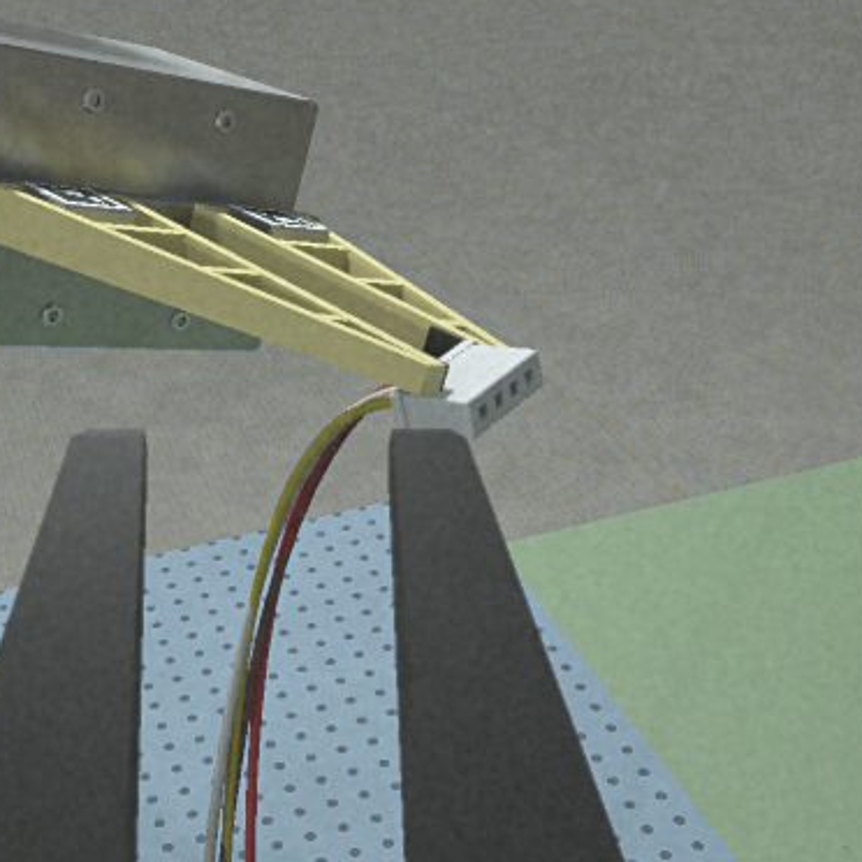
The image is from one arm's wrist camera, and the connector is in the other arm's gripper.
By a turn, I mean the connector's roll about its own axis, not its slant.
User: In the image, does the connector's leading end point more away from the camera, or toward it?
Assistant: Toward

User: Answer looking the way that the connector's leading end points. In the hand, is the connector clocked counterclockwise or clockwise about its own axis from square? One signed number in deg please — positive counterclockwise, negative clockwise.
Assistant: -26

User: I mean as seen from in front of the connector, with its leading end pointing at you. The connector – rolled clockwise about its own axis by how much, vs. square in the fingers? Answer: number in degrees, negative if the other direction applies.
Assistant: -26

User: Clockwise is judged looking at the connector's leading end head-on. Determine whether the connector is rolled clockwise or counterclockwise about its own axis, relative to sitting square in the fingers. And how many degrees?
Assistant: Counterclockwise, 26 deg
